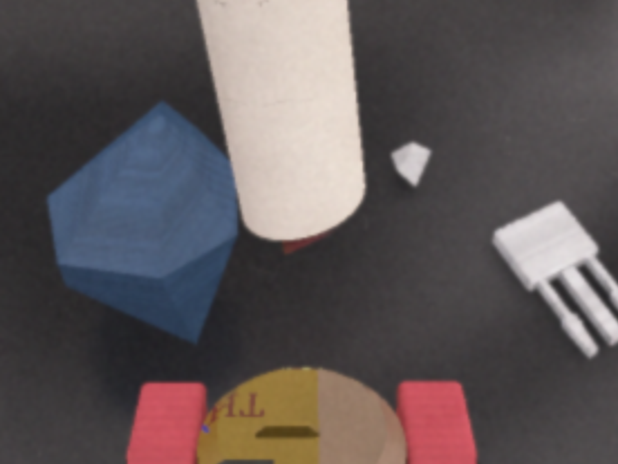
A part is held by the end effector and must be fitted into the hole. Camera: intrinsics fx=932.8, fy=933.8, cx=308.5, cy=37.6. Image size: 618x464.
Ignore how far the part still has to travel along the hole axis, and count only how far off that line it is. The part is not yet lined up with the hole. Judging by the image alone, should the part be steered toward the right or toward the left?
Toward the left

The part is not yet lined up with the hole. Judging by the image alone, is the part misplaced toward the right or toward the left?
Toward the right

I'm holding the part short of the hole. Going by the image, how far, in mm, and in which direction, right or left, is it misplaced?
2.7 mm, right

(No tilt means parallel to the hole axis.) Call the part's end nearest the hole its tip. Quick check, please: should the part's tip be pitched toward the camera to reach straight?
Yes

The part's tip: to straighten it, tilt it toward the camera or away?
Toward, by 14°.

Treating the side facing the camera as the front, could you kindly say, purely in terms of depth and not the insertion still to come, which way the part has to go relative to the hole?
Toward the front

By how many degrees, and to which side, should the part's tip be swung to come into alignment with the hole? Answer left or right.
6 degrees, left

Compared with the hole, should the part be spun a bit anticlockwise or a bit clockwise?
clockwise

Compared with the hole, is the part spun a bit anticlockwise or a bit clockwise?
anticlockwise

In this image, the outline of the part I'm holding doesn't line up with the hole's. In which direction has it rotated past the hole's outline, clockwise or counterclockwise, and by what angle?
Counterclockwise, 25°.
